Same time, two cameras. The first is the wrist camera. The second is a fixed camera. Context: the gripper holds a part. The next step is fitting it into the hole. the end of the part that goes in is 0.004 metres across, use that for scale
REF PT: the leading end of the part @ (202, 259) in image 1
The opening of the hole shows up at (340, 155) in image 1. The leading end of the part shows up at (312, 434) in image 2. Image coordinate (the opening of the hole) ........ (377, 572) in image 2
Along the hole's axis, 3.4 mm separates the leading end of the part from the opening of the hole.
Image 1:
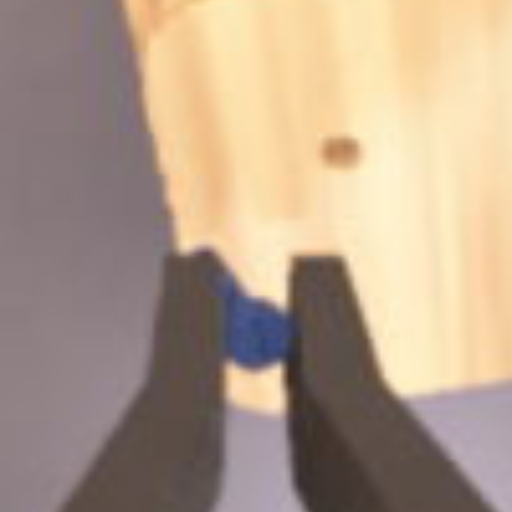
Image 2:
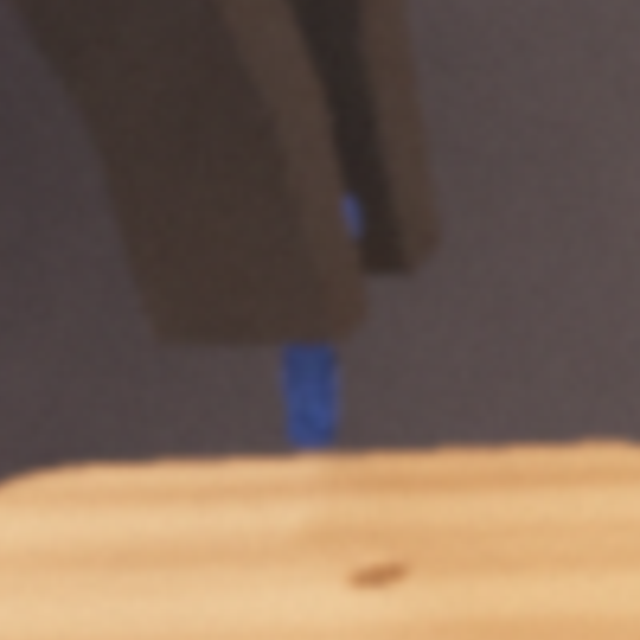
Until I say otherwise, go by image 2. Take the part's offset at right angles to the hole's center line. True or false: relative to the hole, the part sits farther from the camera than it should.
True
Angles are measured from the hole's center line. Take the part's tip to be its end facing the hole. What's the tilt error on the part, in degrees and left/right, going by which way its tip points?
7° left
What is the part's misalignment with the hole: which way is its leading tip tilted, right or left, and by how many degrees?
Left, 7 degrees
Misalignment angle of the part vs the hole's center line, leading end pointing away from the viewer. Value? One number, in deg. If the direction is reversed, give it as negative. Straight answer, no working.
+20
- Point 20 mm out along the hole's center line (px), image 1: (361, 262)
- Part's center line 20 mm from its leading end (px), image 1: (249, 326)
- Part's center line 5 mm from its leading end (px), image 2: (310, 388)
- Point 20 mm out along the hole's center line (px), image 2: (328, 334)
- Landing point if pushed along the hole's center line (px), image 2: (320, 471)
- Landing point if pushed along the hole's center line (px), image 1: (202, 242)
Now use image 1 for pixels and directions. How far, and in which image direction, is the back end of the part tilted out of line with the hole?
15° to the right
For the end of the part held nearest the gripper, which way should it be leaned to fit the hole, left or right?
left
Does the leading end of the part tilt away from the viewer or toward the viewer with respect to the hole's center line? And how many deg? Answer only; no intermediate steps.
Away, 15°
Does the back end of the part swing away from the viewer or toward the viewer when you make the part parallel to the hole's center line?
Away
